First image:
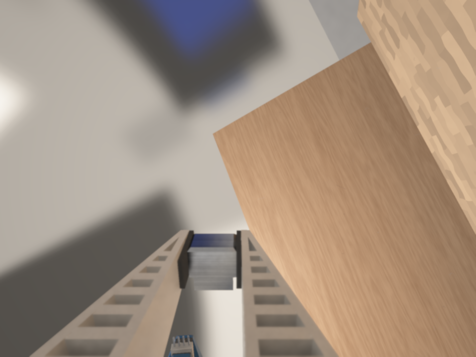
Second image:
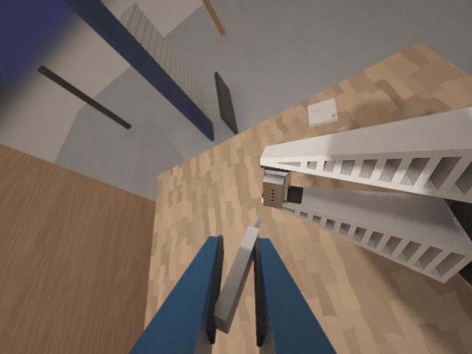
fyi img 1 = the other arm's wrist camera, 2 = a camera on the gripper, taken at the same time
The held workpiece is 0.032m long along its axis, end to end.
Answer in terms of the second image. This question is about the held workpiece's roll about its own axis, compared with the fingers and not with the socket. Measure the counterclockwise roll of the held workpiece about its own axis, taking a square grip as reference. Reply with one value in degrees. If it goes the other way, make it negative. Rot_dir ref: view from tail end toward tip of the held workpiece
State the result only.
1

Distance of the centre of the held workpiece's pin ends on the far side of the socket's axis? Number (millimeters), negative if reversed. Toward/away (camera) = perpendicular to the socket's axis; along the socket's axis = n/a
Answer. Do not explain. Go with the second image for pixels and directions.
-19.0

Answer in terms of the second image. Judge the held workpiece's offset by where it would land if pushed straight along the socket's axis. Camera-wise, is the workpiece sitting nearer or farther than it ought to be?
nearer

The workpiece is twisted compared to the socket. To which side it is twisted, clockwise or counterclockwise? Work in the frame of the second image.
Clockwise

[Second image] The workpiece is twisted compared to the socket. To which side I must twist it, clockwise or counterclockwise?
Counterclockwise
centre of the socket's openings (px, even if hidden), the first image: [214, 281]
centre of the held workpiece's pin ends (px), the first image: [180, 336]
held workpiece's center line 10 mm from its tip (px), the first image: [182, 350]
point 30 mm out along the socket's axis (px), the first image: [216, 326]
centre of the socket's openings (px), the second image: [272, 195]
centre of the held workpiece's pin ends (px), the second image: [259, 221]
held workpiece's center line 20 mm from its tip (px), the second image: [238, 275]
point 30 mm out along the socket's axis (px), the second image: [256, 241]
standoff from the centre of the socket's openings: 33.4 mm
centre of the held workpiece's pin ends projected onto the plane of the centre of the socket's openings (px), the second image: [278, 168]
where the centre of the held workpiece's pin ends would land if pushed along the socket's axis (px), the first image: [175, 286]
